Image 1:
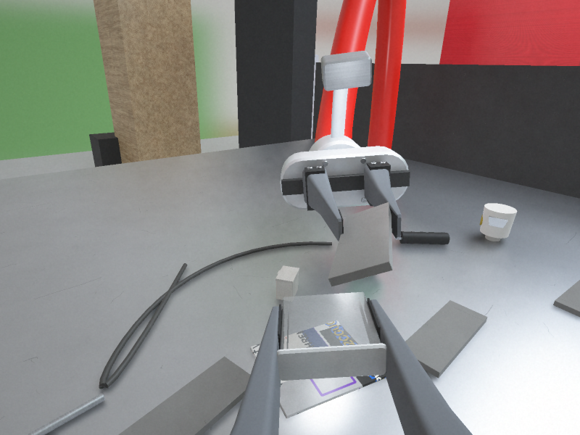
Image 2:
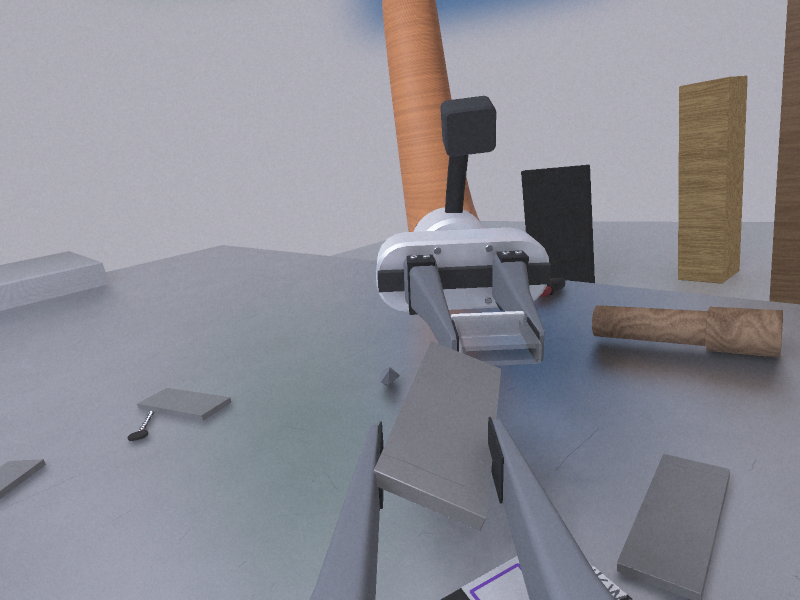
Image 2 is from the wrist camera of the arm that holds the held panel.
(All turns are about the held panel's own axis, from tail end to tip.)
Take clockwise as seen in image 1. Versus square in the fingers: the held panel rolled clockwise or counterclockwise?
counterclockwise
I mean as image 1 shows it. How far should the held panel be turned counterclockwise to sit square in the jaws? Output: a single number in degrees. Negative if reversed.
-21
